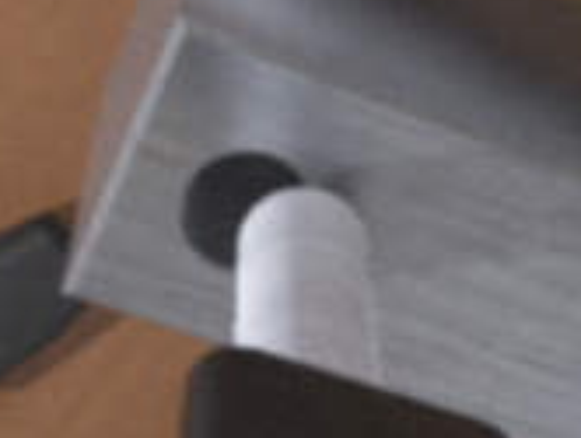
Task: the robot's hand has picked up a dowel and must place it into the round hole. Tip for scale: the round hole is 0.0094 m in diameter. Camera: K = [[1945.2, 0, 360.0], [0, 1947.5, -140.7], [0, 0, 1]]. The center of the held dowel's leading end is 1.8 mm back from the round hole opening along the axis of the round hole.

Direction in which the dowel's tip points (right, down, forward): [-0.05, -0.28, 0.96]
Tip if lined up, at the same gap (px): (248, 224)
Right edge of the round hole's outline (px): (313, 212)
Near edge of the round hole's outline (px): (247, 153)
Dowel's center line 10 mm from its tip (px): (305, 310)
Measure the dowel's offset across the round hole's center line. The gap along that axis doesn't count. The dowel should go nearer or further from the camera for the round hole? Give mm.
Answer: Nearer, 1.3 mm.
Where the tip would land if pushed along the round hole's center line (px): (302, 228)
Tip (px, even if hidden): (302, 240)
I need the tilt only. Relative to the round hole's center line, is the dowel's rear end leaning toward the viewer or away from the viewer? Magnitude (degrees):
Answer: 0 degrees
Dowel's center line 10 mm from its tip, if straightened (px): (305, 310)
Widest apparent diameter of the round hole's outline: 130 px
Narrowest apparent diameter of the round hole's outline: 117 px
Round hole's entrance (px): (248, 213)
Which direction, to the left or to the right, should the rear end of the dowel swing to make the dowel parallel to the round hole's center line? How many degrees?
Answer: 0 degrees
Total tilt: 0 degrees
